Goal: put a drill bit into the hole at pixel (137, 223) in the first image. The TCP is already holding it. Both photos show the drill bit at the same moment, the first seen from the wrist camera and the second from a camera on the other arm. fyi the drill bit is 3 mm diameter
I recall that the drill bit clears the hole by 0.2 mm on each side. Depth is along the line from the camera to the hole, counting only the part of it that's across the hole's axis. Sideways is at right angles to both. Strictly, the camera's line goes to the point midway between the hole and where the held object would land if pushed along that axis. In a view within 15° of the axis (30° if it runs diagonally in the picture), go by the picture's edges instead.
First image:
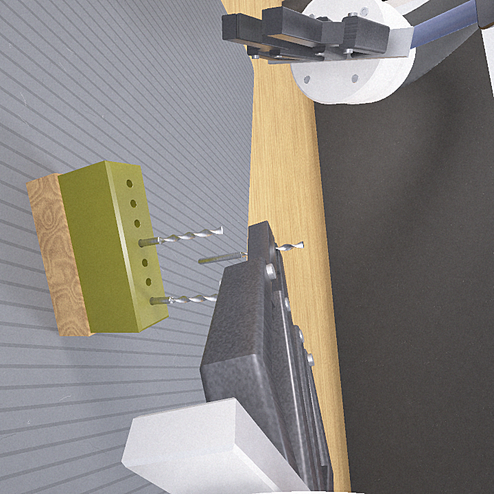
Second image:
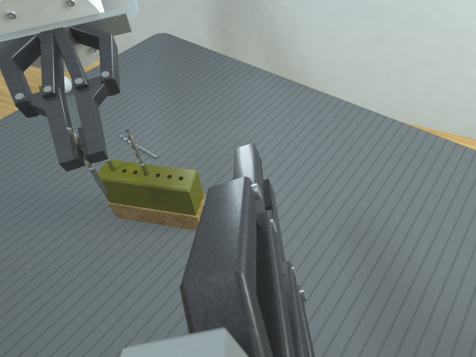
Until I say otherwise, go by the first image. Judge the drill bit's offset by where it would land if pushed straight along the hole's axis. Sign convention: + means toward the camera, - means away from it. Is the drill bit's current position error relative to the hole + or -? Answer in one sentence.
The error is -.
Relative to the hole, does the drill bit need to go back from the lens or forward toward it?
Forward toward the lens, 26.8 mm.
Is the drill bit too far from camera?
Yes
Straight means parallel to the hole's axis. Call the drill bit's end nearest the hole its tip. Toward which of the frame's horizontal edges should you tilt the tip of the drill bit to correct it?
Toward the top edge
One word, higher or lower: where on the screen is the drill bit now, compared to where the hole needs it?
lower
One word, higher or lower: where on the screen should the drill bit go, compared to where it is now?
higher
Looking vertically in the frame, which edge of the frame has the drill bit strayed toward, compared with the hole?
The bottom edge
